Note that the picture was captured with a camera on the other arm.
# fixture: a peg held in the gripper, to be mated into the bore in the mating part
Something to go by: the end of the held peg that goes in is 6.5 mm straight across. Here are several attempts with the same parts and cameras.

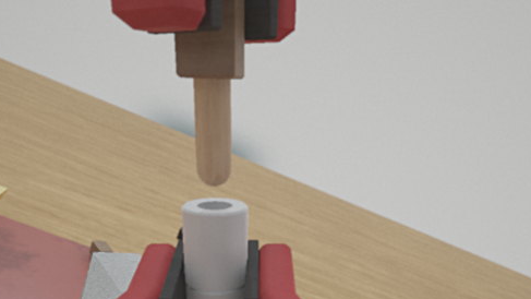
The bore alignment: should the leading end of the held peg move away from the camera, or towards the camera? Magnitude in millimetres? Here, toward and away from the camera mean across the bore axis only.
0.0 mm

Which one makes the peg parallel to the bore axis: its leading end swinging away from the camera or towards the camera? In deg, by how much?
0.0°

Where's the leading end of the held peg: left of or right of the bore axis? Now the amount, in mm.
0.0 mm

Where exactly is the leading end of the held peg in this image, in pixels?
(214, 185)

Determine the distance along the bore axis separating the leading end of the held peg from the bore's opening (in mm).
3.7 mm

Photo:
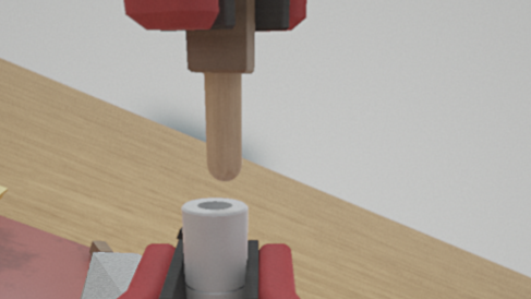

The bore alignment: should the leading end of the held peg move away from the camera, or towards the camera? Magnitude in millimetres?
0.0 mm

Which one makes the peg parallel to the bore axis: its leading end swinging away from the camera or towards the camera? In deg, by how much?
towards, 0.4°

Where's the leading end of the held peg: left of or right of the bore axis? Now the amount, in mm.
right, 2.0 mm

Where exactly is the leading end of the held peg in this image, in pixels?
(224, 181)

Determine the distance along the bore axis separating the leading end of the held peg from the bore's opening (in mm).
4.6 mm

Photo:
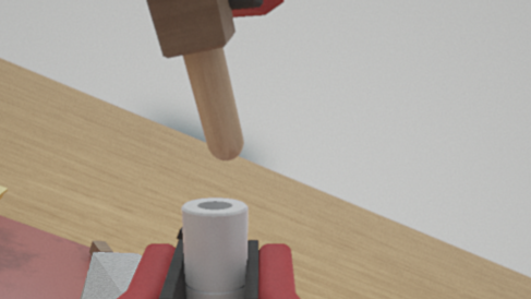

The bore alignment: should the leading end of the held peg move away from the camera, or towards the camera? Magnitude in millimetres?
away, 2.4 mm

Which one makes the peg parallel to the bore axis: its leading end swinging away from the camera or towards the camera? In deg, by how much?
towards, 12.4°

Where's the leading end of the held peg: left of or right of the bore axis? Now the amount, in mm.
right, 2.9 mm

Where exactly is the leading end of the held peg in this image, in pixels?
(229, 159)

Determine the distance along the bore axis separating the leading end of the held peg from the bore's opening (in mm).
9.0 mm

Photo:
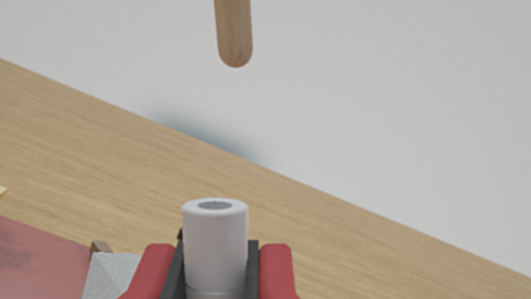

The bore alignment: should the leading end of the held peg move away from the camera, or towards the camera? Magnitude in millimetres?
towards, 6.9 mm

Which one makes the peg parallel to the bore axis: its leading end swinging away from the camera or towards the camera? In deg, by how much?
towards, 0.5°

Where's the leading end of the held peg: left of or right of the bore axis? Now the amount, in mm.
right, 4.4 mm

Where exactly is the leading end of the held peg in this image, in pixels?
(236, 67)

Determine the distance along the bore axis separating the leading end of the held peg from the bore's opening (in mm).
24.0 mm

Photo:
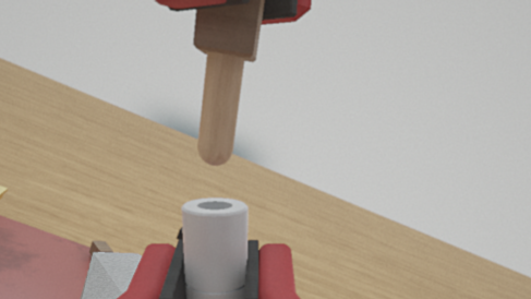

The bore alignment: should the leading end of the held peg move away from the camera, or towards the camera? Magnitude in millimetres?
0.0 mm

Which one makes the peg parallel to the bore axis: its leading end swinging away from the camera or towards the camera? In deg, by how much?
away, 0.9°

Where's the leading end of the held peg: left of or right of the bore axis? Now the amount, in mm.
left, 0.1 mm

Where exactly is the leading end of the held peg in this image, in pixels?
(213, 165)

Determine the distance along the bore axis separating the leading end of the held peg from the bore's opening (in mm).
7.5 mm

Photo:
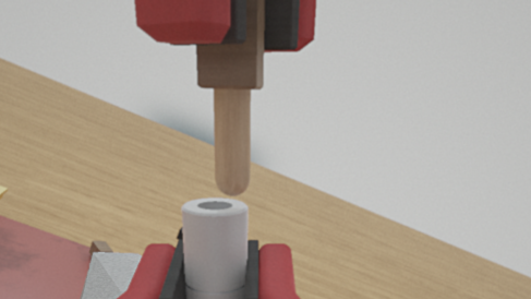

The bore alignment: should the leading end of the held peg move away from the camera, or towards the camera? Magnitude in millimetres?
away, 1.2 mm

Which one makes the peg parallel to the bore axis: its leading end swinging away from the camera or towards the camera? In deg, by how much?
away, 0.8°

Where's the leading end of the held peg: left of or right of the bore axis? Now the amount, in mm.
right, 3.4 mm

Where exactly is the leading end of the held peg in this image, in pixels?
(232, 195)

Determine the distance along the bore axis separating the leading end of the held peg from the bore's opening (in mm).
2.1 mm

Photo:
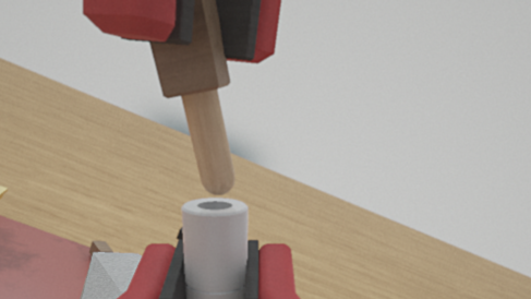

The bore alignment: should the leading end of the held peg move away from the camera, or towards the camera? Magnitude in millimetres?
towards, 0.7 mm

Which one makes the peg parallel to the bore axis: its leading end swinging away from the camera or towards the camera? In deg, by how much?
towards, 1.1°

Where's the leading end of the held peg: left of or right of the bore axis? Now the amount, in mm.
right, 1.3 mm

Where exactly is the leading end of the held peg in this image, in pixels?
(221, 194)

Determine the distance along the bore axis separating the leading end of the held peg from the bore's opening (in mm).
1.9 mm

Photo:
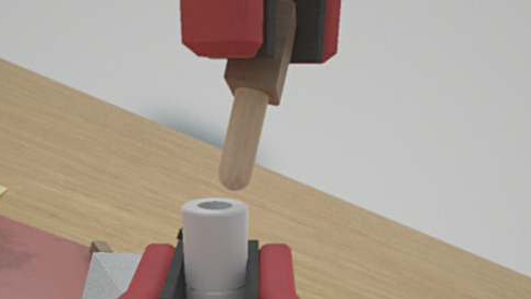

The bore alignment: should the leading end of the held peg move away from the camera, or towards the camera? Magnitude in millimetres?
towards, 1.5 mm

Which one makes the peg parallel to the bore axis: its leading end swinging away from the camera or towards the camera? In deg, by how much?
away, 17.5°

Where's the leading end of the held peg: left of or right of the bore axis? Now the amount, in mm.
right, 3.2 mm

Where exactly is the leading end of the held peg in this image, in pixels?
(231, 190)

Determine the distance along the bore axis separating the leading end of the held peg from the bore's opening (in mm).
2.5 mm
